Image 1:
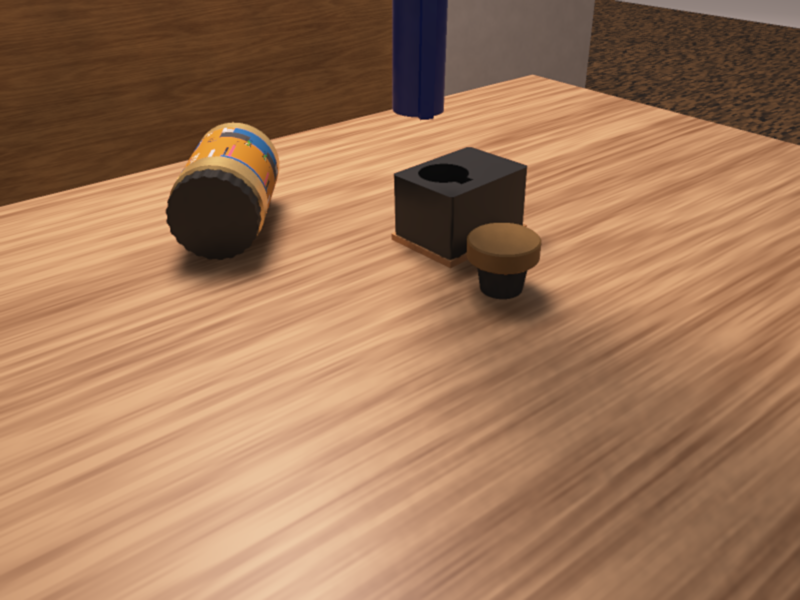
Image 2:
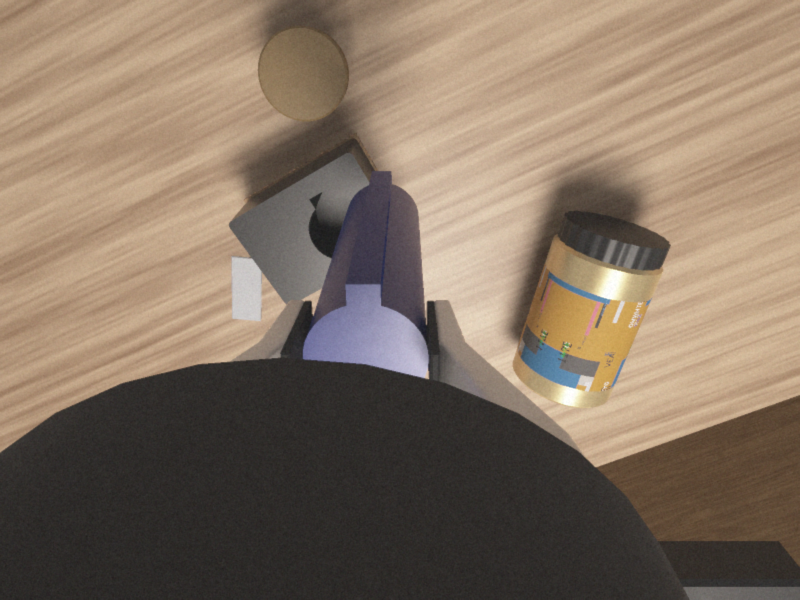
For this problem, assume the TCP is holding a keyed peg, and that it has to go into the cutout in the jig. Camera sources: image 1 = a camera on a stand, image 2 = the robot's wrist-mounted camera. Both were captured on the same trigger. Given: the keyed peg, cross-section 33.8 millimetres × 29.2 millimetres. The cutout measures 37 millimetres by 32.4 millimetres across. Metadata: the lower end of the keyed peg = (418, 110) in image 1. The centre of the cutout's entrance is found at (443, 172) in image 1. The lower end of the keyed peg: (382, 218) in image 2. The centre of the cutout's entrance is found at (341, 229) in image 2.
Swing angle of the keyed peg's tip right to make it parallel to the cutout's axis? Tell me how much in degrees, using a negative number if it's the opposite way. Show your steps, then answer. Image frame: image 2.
Tip at (382, 218)
50 mm back along its center line: (377, 265)
If it were straight, that would be at (381, 263)
The difference has a component of 4.4 px left
At about 3.09 px/mm, that's 4.4 / 3.09 = 1.4 mm
Its rear end leans asin(1.4 / 50) = 2° that way, so its tip points right
=> -2
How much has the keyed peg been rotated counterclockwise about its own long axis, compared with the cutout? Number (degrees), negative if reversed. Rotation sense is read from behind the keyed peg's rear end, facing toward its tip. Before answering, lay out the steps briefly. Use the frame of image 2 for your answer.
Across its tip, its midline runs from (347, 218) to (418, 218)
Matched to the cutout, that would run from (352, 234) to (414, 201)
So it's rolled about 29° clockwise
=> -29
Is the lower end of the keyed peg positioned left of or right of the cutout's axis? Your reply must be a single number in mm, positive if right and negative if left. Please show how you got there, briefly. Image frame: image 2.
Tip at (382, 218), cutout at (341, 229)
Gap along the axis ≈ 47.9 mm
Pushed straight in, it lands at (383, 189)
Its miss has a component of 35.9 px right
Scale that way ≈ 2.06 px/mm
Offset = 35.9 / 2.06 = 17.4 mm
=> +17.4
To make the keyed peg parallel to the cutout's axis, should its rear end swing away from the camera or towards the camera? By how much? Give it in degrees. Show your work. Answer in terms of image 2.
If it were straight, the keyed peg would be seen about 17° from end-on
It's seen about 18° from end-on
Its rear end leans 18 - 17 = 1° away from the camera, so its tip points towards the camera
=> towards, 1°
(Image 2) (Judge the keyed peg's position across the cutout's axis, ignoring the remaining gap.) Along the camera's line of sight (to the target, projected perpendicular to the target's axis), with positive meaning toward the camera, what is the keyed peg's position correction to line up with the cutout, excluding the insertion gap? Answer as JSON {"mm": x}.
{"mm": -23.6}
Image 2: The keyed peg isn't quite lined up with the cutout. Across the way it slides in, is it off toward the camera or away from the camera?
toward
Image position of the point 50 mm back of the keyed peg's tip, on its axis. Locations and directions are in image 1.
(420, 16)
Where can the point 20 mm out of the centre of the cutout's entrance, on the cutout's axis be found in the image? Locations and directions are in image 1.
(443, 142)
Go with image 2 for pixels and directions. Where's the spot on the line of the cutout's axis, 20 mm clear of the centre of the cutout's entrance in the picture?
(338, 243)
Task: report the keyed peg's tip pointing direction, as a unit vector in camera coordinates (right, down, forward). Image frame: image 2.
[0.00, -0.43, 0.90]
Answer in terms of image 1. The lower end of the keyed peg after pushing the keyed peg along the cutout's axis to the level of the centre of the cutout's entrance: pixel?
(418, 188)
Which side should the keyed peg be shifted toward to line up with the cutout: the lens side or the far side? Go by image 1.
the far side
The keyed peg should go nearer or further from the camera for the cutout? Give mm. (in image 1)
Further, 25.1 mm.
